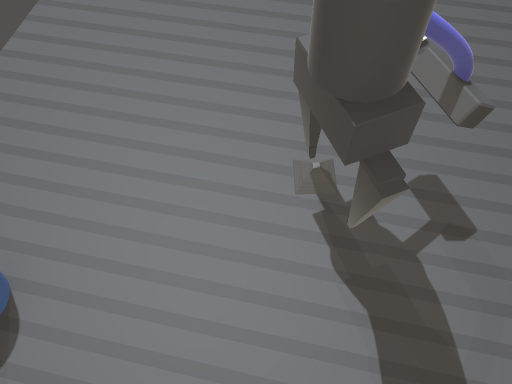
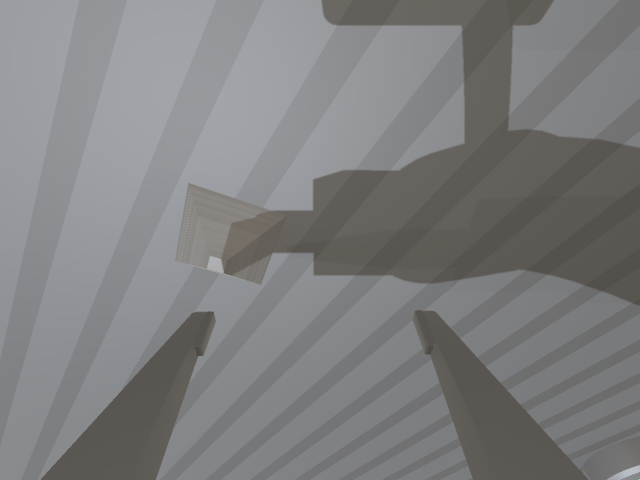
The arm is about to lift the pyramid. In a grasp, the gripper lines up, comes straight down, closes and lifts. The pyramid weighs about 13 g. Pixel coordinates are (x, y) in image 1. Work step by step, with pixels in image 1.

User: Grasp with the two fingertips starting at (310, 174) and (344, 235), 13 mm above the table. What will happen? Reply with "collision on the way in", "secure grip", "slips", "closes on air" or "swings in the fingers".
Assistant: Way in: a finger hits the pyramid at (312, 169).
Answer: collision on the way in
